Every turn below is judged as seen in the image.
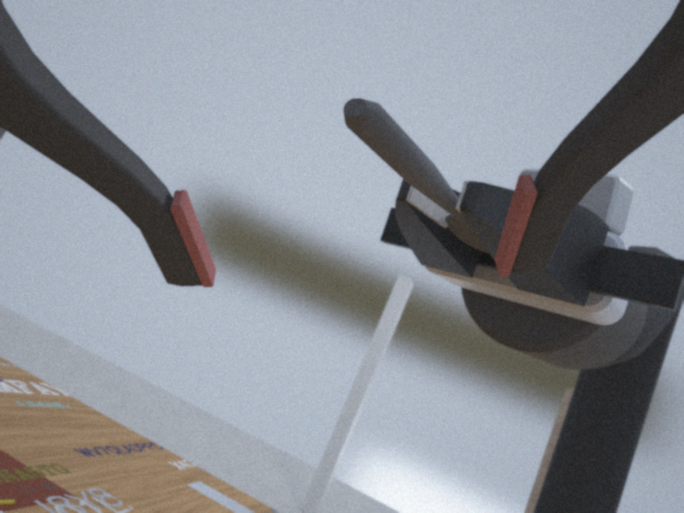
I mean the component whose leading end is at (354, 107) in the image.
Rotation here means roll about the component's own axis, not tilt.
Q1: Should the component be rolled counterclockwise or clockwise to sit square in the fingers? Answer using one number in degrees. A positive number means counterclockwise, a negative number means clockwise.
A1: -2
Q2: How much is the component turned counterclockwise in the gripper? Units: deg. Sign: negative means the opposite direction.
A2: 2
